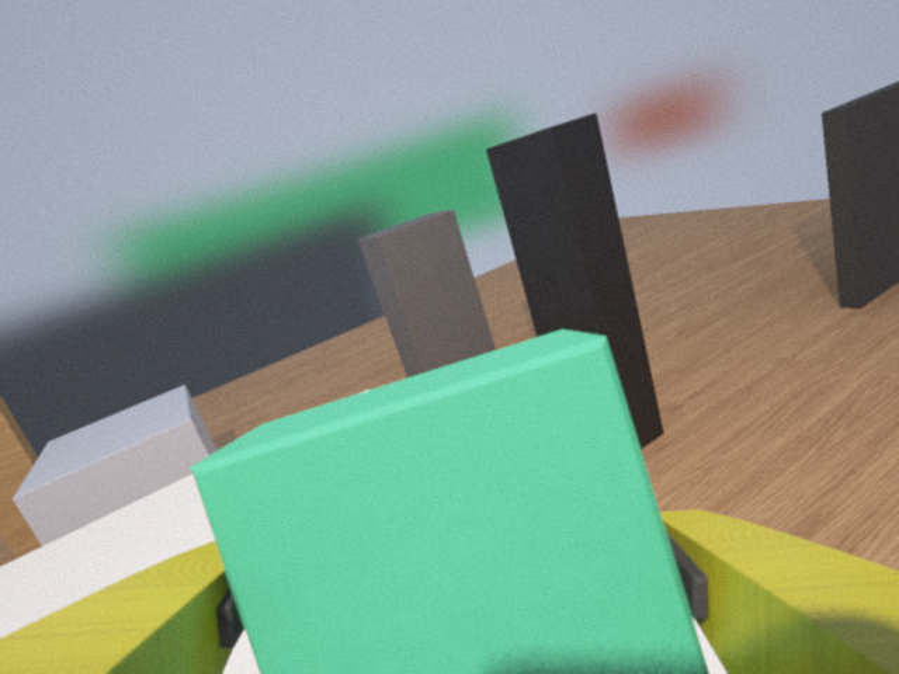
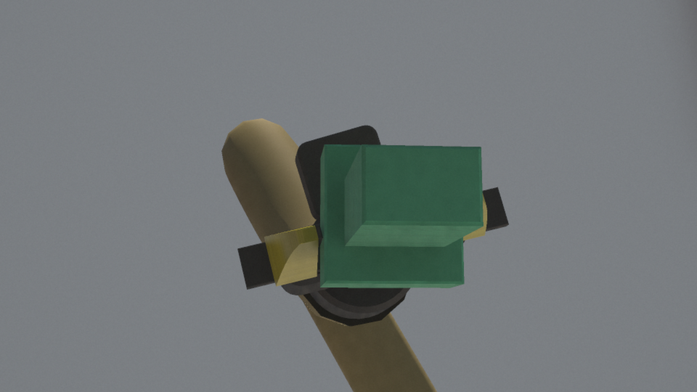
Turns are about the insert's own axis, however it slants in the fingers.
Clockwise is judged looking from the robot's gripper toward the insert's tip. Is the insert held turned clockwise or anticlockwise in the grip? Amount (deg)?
anticlockwise, 14 deg
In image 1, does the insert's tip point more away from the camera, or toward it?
away
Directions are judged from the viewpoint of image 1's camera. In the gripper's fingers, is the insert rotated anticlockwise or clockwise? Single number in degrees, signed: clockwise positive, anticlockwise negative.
-14
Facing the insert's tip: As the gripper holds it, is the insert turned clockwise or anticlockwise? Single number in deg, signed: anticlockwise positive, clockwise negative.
-14
